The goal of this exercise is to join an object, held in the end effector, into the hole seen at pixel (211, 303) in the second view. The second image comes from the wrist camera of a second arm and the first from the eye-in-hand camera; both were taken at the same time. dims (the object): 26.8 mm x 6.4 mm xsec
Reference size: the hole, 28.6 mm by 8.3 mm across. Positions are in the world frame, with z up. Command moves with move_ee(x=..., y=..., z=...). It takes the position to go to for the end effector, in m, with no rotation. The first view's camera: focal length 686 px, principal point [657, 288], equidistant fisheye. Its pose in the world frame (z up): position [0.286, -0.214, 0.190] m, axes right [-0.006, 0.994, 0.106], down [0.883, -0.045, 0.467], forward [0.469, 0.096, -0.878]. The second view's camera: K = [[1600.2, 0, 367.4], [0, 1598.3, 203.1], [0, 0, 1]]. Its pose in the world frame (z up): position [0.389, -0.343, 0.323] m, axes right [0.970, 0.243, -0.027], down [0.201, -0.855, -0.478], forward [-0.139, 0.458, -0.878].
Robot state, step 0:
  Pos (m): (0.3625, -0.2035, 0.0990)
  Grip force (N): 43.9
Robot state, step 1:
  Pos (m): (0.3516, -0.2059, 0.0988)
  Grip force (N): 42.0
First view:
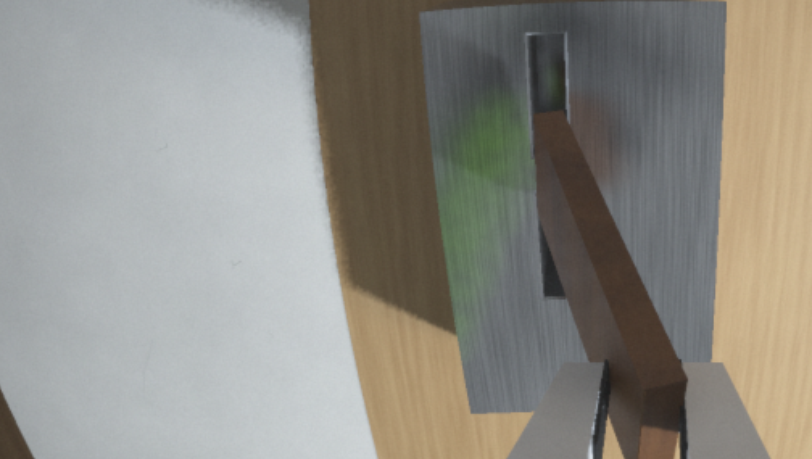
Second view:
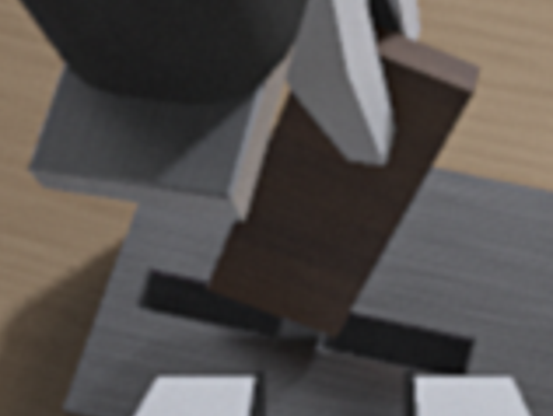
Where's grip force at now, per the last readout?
42.0 N
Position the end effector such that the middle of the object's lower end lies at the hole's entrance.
move_ee(x=0.3379, y=-0.2059, z=0.0909)
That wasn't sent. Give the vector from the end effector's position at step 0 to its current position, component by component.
(-0.0109, -0.0024, -0.0002)
